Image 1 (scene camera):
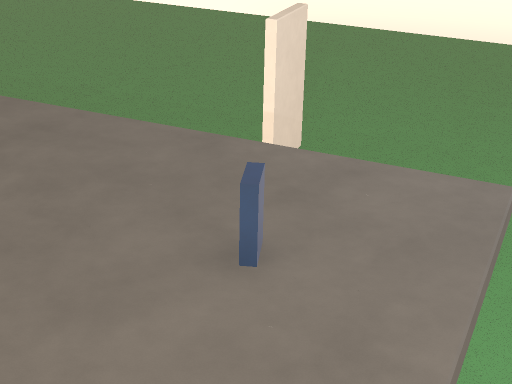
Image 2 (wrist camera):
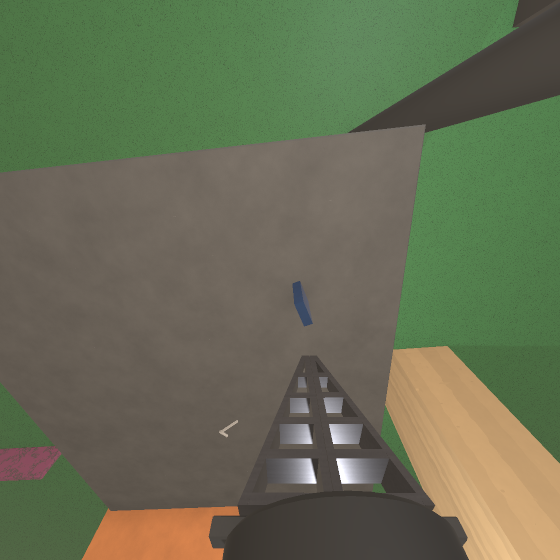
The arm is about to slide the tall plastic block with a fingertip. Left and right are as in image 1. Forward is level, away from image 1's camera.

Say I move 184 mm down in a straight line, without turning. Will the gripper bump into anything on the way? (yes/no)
no
